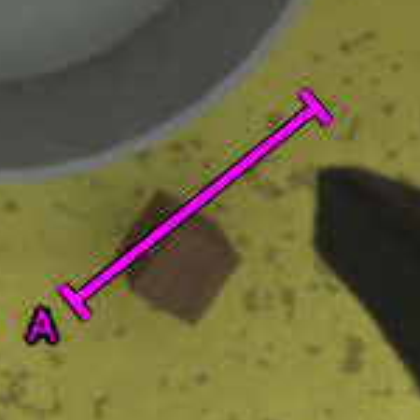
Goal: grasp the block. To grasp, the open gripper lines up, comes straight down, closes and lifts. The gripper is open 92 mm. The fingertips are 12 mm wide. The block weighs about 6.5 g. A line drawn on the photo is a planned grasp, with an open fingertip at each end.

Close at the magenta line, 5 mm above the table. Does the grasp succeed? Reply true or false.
true
